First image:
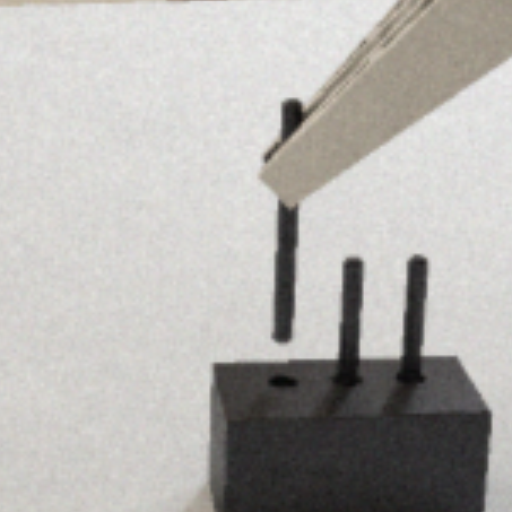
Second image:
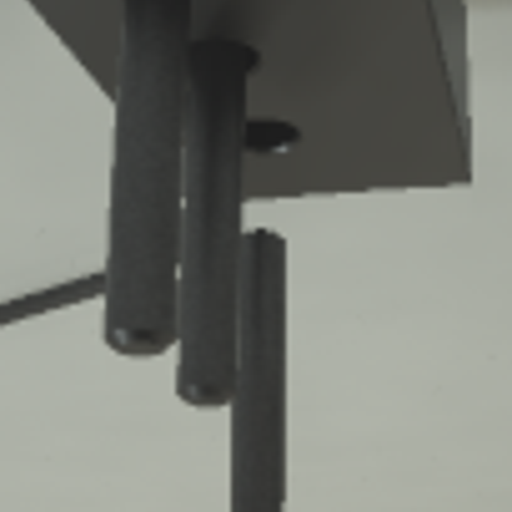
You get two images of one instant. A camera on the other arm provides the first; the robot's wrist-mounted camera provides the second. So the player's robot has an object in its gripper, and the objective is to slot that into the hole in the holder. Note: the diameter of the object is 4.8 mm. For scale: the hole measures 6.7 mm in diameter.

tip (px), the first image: (282, 340)
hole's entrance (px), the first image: (283, 381)
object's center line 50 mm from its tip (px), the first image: (291, 125)
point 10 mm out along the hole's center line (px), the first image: (285, 340)
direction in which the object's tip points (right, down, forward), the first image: [-0.04, 0.96, 0.28]
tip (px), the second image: (260, 236)
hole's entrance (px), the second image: (262, 136)
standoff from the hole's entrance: 9.9 mm
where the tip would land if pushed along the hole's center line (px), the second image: (262, 139)
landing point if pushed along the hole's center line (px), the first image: (280, 381)
